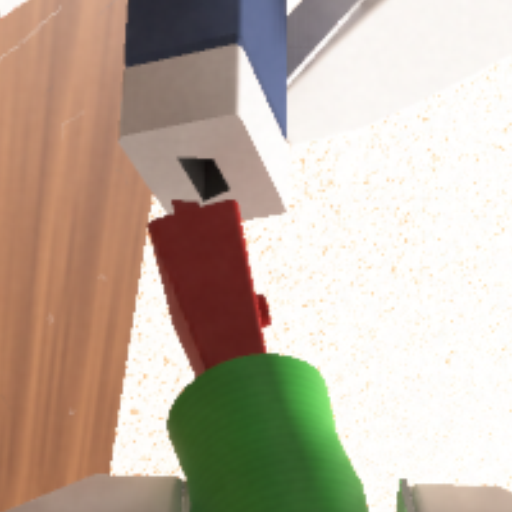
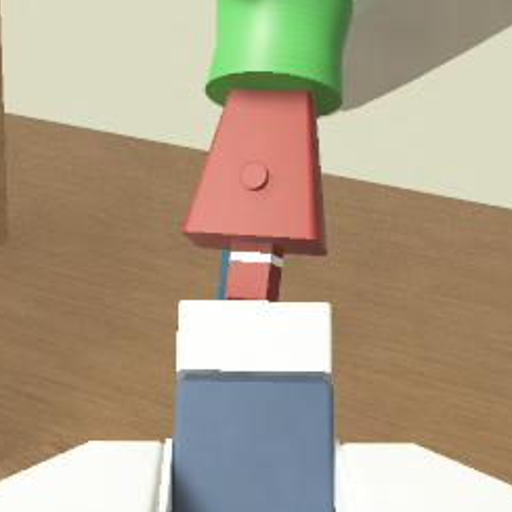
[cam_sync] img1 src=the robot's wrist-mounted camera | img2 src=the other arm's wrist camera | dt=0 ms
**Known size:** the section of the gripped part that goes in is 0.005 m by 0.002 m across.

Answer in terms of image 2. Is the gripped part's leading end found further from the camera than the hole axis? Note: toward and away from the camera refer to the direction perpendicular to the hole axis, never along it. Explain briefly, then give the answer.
Image 2: tip at [248, 300], hole at [254, 325]
Image 1: tip at [188, 219], hole at [206, 177]
Let g be the gap along the axis, d the offset away from image 2's camera, and s the offset to the right in image 2
s ≈ -0.5 mm
In image 2 it looks 2.2 mm out along the axis: 0.91 g - 0.42 d = 2.2
In image 1 it looks -1.2 mm across the axis (right is positive): -0.94 d - 0.34 s = -1.2
Solving: g = 3.1 mm, d = 1.5 mm
Answer: Yes
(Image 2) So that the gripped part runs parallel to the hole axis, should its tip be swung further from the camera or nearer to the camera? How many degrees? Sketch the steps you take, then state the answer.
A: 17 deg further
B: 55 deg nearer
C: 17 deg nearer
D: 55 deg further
Tip at [248, 300]
20 mm back along its center line: [275, 80]
If it were straight, that would be at [251, 113]
The difference has a component of 42.3 px nearer to the camera
At about 7.06 px/mm, that's 42.3 / 7.06 = 6.0 mm
Its rear end leans asin(6.0 / 20) = 17° that way, so its tip points further from the camera
Answer: C
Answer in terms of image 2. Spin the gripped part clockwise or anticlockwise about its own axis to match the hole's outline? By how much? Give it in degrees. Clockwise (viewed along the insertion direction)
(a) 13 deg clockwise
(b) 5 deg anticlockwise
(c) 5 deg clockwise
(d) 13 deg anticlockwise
d
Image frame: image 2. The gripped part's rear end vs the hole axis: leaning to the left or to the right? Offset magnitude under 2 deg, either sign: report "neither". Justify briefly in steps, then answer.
Tip at [248, 300]
20 mm back along its center line: [275, 80]
If it were straight, that would be at [251, 113]
The difference has a component of 22.9 px to the right
At about 10.73 px/mm, that's 22.9 / 10.73 = 2.1 mm
Its rear end leans asin(2.1 / 20) = 6° that way, so its tip points to the left
Answer: Right
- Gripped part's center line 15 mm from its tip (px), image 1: [236, 373]
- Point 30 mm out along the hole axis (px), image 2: [257, 44]
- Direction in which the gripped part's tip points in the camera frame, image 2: [-0.12, 0.99, -0.02]
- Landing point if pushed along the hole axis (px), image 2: [247, 332]
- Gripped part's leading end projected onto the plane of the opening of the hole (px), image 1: [190, 184]
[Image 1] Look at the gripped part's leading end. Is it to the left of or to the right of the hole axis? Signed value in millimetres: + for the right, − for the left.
-1.2
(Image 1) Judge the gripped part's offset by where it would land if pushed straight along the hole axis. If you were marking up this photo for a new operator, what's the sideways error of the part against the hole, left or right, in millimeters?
Left, 1.2 mm
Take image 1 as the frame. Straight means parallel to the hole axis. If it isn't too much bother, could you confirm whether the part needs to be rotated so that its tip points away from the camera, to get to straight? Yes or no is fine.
No
